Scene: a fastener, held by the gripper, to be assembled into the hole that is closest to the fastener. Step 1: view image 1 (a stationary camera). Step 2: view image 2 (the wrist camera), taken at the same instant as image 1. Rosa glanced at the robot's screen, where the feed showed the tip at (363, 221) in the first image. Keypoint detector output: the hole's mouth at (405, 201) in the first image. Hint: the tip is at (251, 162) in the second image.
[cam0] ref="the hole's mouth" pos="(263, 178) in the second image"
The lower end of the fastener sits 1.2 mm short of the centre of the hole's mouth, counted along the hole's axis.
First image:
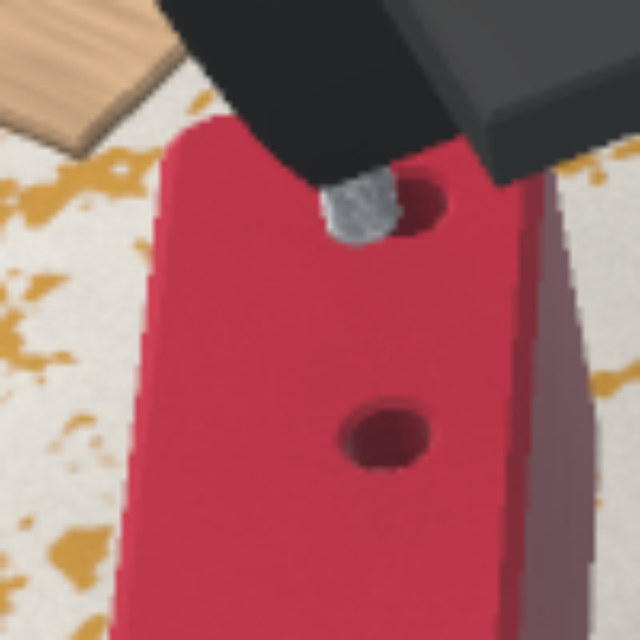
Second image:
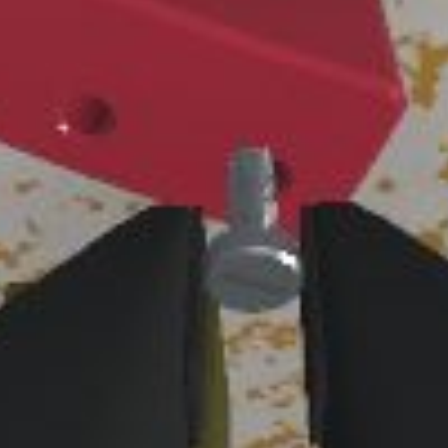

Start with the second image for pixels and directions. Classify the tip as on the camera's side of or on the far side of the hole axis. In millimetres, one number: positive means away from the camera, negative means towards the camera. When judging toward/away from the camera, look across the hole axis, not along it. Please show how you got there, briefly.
The second image: tip at (251, 162), hole at (263, 178)
The first image: tip at (363, 221), hole at (405, 201)
Let g be the gap along the axis, d the offset away from the second image's camera, and s the offset to the right in the second image
s ≈ -1.3 mm
In the second image it looks -2.0 mm out along the axis: 0.62 g + 0.79 d + 0.01 s = -2.0
In the first image it looks -3.0 mm across the axis (right is positive): 0.97 d - 0.25 s = -3.0
Solving: g = 1.2 mm, d = -3.4 mm
Final answer: -3.4
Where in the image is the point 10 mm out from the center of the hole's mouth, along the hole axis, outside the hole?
(264, 232)
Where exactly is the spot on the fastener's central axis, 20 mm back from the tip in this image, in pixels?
(253, 278)
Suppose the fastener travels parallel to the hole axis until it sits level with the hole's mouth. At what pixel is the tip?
(251, 156)
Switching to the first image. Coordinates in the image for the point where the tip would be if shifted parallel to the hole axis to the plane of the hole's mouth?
(365, 232)
